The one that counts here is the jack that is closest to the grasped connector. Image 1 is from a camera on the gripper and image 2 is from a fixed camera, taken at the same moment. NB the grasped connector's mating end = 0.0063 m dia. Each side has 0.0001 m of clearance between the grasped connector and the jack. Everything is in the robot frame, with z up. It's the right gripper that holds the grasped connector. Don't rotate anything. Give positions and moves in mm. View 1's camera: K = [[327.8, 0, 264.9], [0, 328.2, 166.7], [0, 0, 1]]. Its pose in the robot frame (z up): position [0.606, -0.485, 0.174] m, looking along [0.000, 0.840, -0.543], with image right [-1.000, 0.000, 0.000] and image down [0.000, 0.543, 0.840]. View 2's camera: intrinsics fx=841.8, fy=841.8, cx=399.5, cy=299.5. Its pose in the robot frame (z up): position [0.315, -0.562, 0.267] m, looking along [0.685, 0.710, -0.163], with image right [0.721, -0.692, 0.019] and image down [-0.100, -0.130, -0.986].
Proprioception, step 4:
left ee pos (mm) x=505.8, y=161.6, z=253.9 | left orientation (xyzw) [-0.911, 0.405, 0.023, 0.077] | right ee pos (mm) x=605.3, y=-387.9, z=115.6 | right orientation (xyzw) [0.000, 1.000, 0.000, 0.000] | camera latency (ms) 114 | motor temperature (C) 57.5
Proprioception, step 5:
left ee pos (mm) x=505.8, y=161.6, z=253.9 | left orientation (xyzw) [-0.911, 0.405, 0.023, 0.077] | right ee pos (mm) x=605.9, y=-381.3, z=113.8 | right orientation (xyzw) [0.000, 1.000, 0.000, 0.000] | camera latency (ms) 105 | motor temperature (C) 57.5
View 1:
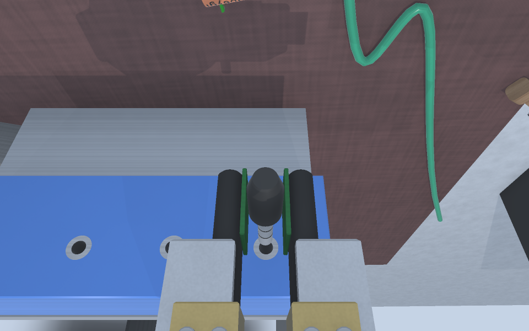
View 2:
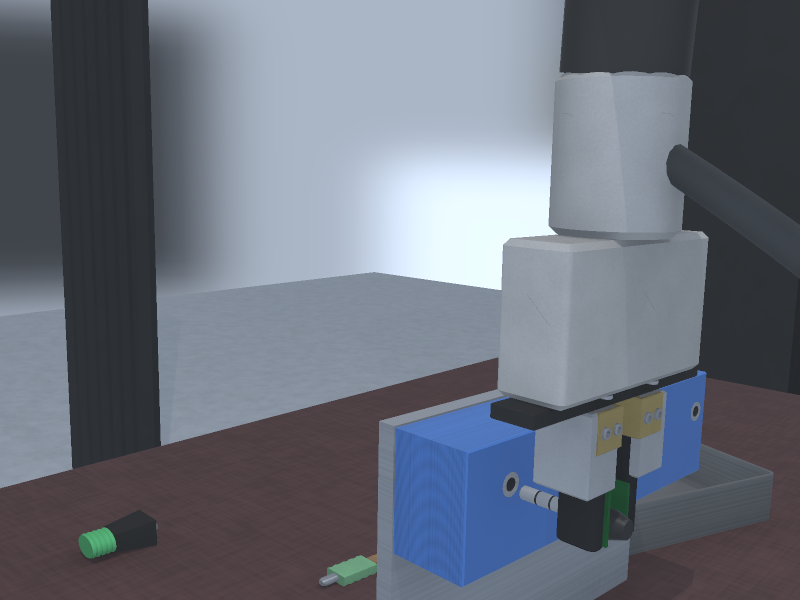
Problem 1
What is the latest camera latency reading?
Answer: 105 ms
